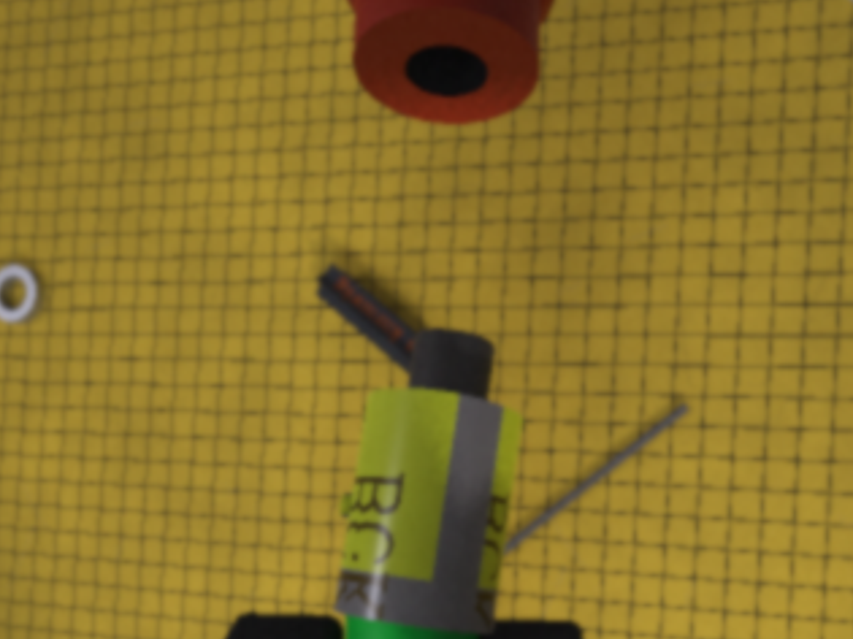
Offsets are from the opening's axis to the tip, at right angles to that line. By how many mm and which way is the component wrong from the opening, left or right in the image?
1.7 mm right
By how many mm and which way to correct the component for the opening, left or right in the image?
1.7 mm left
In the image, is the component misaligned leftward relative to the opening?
No
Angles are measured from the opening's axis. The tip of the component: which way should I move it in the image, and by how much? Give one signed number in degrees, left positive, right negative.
6.7°
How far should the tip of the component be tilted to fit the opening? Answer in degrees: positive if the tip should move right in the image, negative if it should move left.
-6.7°
